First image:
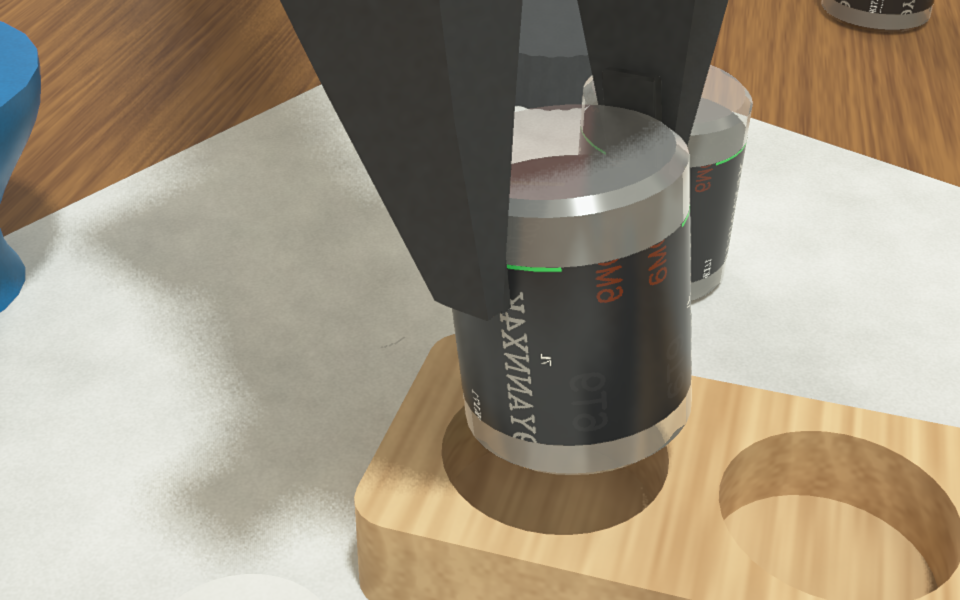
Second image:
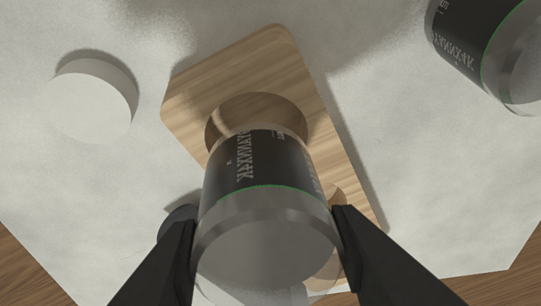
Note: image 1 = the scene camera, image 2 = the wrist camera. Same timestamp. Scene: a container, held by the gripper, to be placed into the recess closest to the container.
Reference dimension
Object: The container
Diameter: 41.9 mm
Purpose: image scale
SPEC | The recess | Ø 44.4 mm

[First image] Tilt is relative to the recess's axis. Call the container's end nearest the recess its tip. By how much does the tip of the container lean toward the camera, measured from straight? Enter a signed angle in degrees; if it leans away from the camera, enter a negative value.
4°
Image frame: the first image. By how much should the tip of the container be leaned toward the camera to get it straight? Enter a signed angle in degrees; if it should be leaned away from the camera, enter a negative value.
-4°
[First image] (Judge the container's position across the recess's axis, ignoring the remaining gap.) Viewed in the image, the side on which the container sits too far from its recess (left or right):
Right
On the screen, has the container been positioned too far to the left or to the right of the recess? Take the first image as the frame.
It has been positioned too far to the right.
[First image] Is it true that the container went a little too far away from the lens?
No
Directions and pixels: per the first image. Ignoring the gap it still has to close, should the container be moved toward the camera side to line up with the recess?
No
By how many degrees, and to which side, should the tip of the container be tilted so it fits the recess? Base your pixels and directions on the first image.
7° to the left
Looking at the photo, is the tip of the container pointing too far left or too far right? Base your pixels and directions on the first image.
It's pointing too far right.
